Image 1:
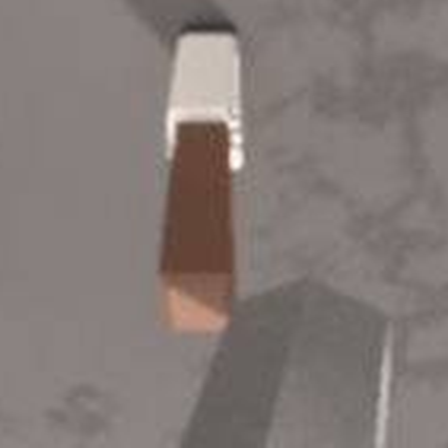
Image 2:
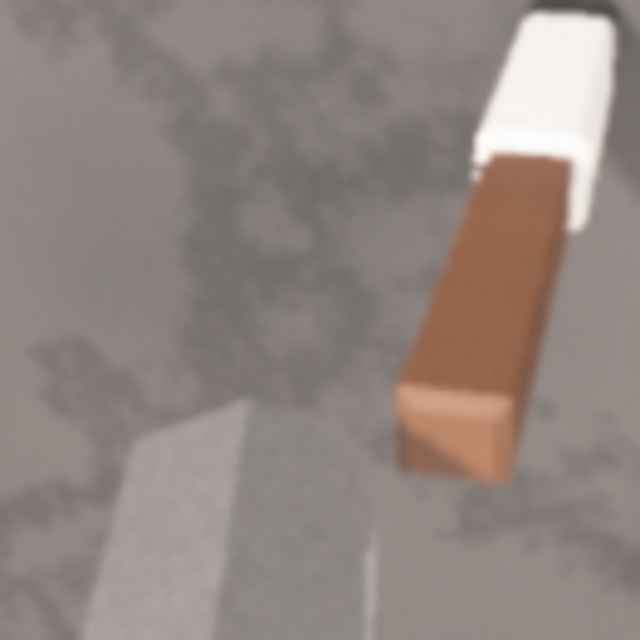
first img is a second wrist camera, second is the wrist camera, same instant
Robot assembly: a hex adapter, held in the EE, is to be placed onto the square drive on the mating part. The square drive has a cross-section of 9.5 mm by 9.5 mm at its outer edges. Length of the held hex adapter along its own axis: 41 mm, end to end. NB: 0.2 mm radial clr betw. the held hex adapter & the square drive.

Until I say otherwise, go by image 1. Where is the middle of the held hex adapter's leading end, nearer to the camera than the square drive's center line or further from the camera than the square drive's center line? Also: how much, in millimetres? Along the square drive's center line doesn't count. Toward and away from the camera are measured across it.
1 mm nearer
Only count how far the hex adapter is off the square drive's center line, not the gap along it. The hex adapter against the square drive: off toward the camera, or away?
toward the camera
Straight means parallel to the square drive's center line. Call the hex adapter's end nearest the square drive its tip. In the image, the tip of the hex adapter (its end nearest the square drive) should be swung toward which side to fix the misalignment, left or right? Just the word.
left
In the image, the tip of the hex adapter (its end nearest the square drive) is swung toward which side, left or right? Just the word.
right
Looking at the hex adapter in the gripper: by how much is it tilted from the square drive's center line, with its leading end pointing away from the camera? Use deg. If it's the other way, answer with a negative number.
0.4
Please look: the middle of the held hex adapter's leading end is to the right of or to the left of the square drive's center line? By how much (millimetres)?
13 mm right
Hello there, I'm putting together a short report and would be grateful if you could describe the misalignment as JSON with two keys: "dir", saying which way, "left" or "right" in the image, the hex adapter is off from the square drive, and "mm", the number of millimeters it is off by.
{"dir": "right", "mm": 13}
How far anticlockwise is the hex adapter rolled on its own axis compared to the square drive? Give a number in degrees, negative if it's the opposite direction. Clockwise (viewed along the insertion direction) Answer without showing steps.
-0.1
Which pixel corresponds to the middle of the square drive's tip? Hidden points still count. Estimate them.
(198, 308)
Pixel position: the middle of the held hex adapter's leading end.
(312, 340)
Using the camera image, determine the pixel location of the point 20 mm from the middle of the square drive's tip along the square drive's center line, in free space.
(197, 414)
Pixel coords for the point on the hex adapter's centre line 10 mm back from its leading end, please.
(300, 394)
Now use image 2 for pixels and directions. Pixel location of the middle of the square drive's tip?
(450, 446)
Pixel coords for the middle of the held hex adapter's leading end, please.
(255, 493)
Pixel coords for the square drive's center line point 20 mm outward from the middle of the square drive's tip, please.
(395, 610)
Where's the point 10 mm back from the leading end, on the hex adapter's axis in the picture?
(244, 578)
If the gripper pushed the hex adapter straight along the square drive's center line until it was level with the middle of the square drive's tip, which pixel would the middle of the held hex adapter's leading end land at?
(287, 432)
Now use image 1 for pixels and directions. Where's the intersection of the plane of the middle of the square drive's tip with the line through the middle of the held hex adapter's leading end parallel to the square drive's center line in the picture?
(305, 299)
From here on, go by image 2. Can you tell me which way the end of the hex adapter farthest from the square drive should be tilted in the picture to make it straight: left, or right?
Left
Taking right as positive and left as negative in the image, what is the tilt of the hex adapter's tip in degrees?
-12.6°
